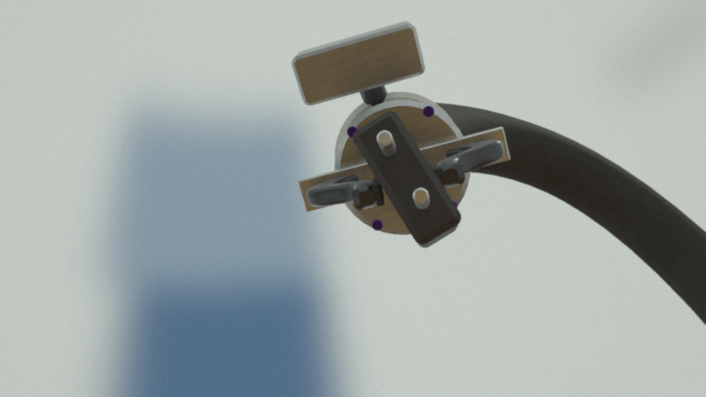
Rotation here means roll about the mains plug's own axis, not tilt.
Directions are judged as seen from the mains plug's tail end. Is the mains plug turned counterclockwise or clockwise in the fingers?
clockwise
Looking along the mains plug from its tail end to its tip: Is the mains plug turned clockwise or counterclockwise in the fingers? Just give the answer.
clockwise
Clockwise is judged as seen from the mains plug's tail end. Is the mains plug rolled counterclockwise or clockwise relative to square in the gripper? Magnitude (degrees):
17° clockwise
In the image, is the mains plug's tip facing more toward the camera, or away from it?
toward
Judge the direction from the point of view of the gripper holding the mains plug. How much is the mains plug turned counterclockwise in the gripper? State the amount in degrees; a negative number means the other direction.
-17
